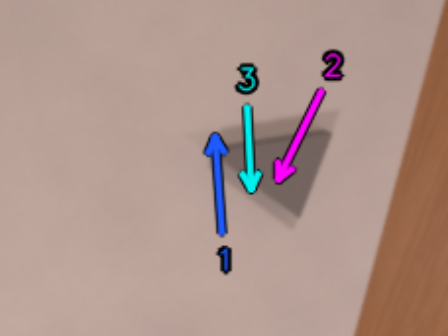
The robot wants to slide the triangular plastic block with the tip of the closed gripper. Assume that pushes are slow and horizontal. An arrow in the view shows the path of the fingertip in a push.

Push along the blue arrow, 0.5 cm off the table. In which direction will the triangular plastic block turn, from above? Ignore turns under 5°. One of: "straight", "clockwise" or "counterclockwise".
clockwise
